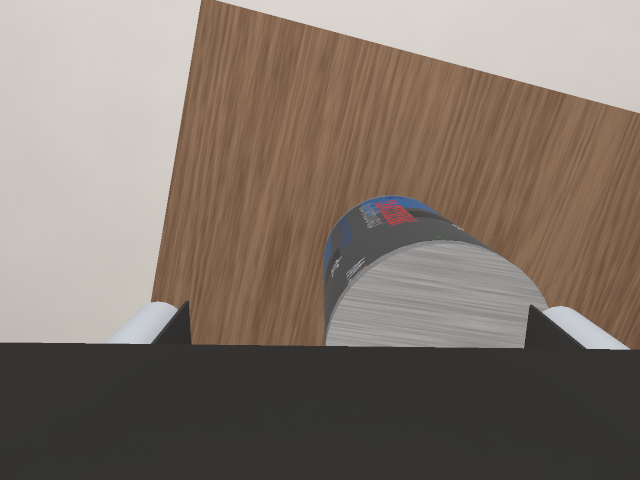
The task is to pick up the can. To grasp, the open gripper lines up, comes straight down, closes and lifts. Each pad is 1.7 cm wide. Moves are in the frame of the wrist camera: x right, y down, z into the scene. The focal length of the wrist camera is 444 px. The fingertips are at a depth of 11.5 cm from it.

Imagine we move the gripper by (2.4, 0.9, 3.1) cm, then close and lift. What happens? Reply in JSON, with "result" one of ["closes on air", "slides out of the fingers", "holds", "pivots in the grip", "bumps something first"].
{"result": "holds"}

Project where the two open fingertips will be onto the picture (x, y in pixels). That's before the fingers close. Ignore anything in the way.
(292, 340) and (556, 343)

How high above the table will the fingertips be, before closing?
10.7 cm

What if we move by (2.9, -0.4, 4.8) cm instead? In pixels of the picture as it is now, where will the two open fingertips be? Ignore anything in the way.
(307, 293) and (544, 296)

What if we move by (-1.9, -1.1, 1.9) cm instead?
(146, 280) and (435, 283)
